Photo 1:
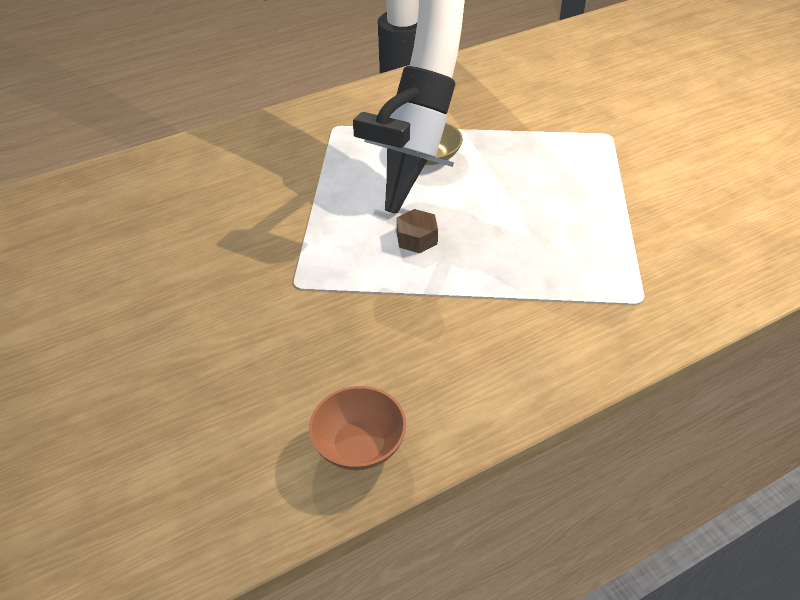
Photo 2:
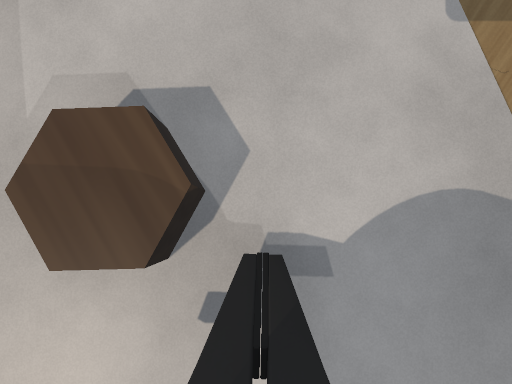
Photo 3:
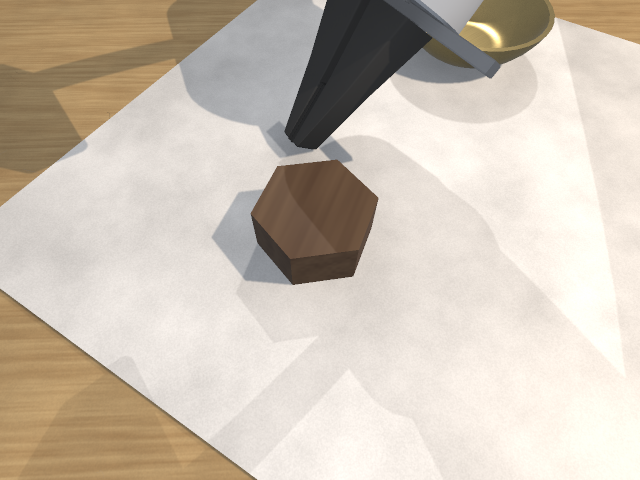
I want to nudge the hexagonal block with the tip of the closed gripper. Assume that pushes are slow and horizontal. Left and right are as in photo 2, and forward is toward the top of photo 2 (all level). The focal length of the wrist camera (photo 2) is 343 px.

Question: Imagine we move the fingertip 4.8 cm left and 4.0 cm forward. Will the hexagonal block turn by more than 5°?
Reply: Yes
